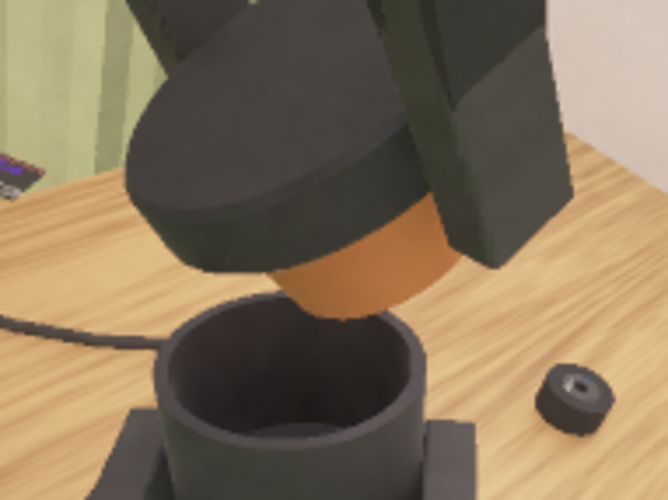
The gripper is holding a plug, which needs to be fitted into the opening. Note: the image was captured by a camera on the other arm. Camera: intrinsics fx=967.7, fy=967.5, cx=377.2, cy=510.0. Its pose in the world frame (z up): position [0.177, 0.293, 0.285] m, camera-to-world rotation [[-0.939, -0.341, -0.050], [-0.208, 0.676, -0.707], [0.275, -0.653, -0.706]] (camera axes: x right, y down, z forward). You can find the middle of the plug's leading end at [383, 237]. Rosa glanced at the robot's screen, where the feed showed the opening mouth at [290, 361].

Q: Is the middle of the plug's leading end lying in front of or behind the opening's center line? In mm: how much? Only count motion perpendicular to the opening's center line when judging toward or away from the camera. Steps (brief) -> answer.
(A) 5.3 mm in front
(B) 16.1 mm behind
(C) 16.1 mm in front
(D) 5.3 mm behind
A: Leading end at [383, 237], opening at [290, 361]
Gap along the axis ≈ 15.2 mm
Pushed straight in, it lands at [383, 337]
Its miss has a component of 22.0 px away from the viewer
Scale that way ≈ 4.18 px/mm
Offset = 22.0 / 4.18 = 5.3 mm
So: D
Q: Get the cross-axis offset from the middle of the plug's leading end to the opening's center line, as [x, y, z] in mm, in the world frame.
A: [10.5, 8.3, -3.1]
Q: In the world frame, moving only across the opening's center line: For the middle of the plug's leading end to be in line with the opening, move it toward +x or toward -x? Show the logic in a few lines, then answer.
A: Move to the right ≈ -12.7 mm, along [-0.93, -0.25, 0.27]
Move away from the viewer ≈ -5.3 mm, along [0.24, -0.97, -0.07]
x: -12.7 × -0.93 + -5.3 × 0.24 = 10.5 mm
So: +x
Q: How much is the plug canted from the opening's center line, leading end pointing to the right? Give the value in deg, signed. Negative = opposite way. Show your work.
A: Leading end at [383, 237]
20 mm back along its center line: [309, 104]
If it were straight, that would be at [385, 75]
The difference has a component of 76.4 px to the left
At about 8.81 px/mm, that's 76.4 / 8.81 = 8.7 mm
Its rear end leans asin(8.7 / 20) = 26° that way, so its leading end points to the right
So: +26
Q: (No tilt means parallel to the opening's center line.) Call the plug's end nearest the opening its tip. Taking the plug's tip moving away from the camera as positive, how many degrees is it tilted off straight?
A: 8°
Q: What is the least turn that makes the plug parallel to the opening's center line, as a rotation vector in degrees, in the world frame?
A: [13, -23, -4]
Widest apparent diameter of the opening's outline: 244 px
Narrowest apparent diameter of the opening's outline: 142 px
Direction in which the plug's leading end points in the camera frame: [0.42, 0.54, 0.72]
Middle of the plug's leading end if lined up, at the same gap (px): [283, 259]
